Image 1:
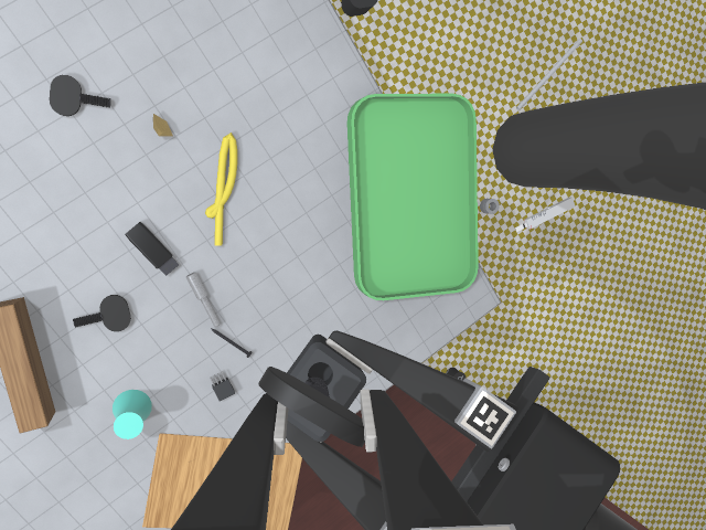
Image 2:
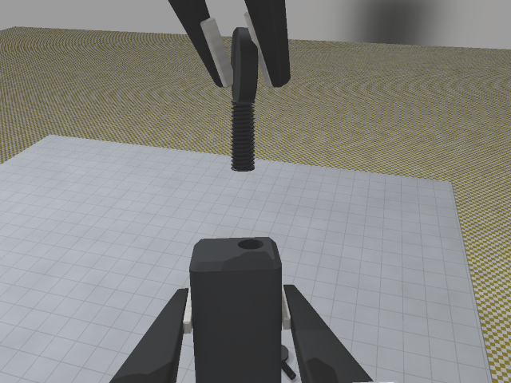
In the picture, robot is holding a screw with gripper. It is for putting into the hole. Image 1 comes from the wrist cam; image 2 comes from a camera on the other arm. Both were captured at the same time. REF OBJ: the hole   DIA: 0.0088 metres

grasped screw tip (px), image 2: (242, 169)
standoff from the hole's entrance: 26 mm
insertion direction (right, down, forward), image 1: [-0.06, 0.07, 1.00]
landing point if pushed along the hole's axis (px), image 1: (315, 379)
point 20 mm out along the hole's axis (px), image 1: (320, 382)
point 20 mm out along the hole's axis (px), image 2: (249, 187)

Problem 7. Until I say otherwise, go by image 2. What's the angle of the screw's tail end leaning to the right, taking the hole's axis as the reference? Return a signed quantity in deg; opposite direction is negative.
1

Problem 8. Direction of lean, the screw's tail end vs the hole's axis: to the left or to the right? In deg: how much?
right, 1 degree
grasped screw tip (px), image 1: (314, 389)
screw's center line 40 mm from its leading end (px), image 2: (243, 38)
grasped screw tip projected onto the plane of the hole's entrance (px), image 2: (244, 243)
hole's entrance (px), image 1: (320, 374)
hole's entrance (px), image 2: (250, 244)
